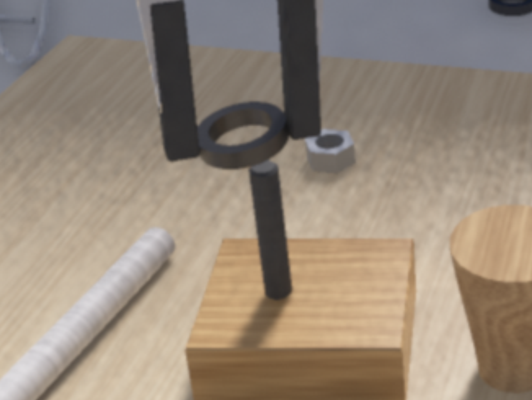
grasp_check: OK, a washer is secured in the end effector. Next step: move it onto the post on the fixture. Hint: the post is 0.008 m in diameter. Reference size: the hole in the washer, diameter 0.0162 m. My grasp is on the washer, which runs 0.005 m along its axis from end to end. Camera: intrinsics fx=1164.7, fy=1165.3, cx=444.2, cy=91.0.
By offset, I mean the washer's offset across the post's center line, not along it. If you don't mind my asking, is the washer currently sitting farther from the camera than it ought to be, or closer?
closer
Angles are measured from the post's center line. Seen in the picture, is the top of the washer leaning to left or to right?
left
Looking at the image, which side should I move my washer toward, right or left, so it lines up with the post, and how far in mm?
Right, 4.0 mm
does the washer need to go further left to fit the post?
no
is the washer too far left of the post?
yes
